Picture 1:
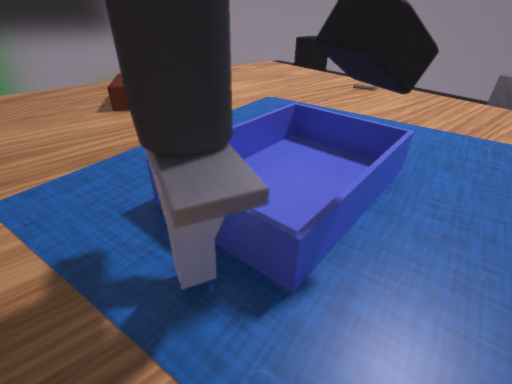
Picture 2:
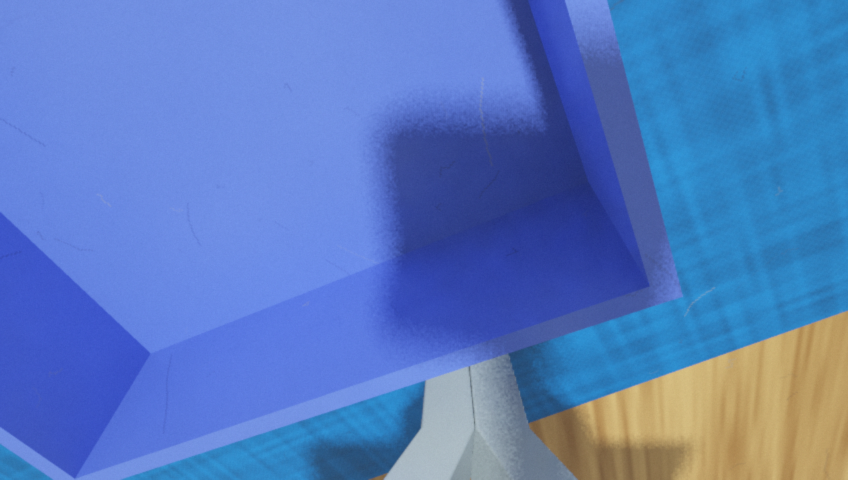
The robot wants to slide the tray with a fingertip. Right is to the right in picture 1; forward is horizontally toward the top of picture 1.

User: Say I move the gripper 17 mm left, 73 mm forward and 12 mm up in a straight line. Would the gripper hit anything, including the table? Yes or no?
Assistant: Yes
